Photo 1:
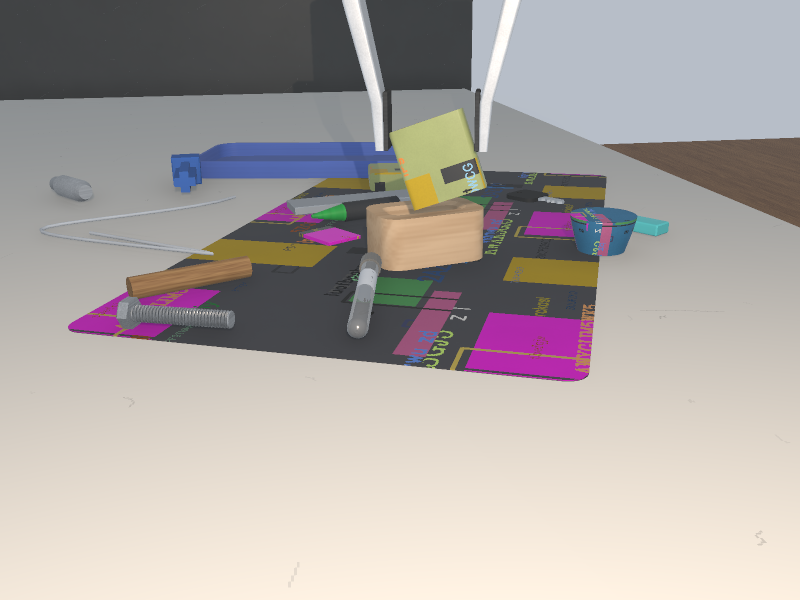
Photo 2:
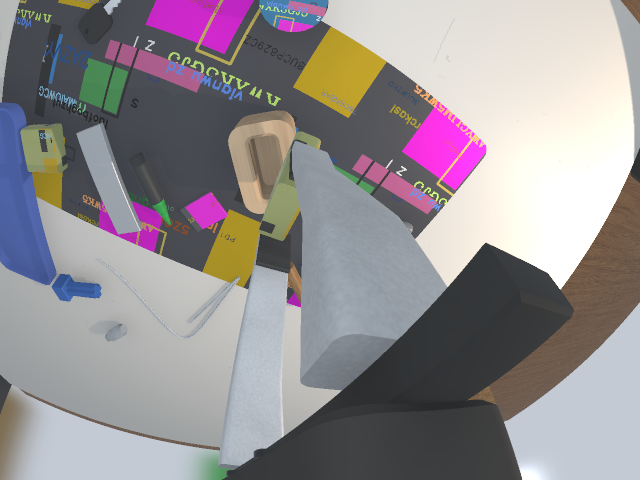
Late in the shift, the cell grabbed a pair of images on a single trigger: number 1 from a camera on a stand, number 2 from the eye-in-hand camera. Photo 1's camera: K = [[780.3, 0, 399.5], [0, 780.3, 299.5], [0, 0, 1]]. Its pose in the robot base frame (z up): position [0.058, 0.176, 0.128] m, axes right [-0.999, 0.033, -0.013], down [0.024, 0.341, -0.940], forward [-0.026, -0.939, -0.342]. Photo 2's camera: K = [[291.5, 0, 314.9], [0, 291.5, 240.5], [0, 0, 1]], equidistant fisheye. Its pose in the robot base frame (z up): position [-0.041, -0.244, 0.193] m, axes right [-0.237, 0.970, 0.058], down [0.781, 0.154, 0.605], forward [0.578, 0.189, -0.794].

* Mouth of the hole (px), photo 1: (424, 207)
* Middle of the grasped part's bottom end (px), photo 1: (450, 197)
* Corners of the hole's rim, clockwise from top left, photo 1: (383, 208), (452, 200), (465, 207), (394, 214)
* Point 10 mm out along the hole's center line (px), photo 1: (424, 189)
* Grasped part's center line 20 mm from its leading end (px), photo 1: (438, 161)
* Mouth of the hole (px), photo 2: (267, 170)
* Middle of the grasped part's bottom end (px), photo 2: (297, 161)
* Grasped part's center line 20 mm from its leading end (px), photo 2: (290, 184)
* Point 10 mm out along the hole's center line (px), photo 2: (265, 177)
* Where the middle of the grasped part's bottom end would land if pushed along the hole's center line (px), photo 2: (297, 155)
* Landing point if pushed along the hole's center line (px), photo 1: (450, 214)
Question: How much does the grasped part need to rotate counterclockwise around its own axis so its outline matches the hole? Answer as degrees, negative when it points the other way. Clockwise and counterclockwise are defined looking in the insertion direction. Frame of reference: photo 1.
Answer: 29
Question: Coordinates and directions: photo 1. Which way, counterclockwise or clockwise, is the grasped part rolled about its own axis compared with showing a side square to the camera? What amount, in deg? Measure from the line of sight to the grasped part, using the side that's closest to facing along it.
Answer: 6° clockwise
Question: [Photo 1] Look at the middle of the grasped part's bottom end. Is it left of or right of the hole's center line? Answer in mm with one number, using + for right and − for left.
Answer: 14
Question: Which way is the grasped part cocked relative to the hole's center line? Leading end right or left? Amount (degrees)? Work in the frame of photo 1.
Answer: 18° right
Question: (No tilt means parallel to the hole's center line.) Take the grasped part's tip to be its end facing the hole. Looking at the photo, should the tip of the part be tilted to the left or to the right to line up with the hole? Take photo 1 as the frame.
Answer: To the left.
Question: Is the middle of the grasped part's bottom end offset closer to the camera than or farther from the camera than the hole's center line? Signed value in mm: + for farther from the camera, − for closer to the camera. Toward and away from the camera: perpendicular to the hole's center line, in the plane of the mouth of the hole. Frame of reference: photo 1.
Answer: -15
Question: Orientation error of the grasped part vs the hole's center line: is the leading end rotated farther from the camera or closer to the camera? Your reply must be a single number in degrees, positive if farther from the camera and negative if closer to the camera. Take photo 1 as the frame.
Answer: -6
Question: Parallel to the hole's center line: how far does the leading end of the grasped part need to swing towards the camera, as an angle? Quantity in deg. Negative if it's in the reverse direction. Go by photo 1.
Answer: -6
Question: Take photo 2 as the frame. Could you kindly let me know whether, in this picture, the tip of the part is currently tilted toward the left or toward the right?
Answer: The tip is tilted toward the right.
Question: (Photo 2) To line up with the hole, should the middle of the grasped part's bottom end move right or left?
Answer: Left
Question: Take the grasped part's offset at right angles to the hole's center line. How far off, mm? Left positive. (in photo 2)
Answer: -17 mm
